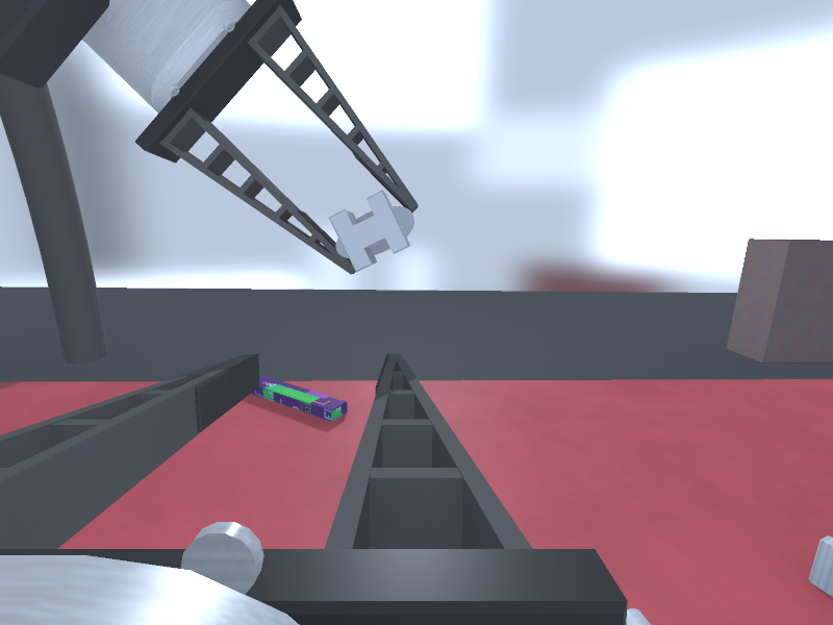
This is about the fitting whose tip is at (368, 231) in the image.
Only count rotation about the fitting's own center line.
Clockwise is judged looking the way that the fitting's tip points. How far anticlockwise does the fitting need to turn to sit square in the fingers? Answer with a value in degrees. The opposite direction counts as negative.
-20

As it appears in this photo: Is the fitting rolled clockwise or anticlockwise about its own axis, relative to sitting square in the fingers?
clockwise

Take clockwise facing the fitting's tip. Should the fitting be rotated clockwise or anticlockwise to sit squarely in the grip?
anticlockwise
